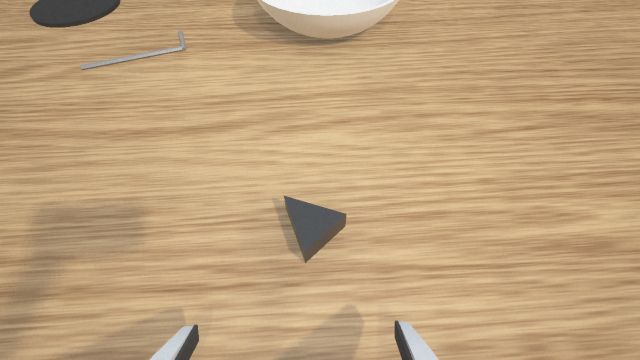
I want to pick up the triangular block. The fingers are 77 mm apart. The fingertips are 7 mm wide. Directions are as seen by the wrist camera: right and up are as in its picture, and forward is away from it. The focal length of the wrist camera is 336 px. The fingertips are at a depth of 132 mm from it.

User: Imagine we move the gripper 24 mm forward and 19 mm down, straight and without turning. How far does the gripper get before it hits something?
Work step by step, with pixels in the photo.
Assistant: Path of the gripper's tip: (296, 330) to (300, 347)
Height above the table: 23 mm to -8 mm
After 20 mm, a finger hits the table at (387, 347).
Answer: About 20 mm
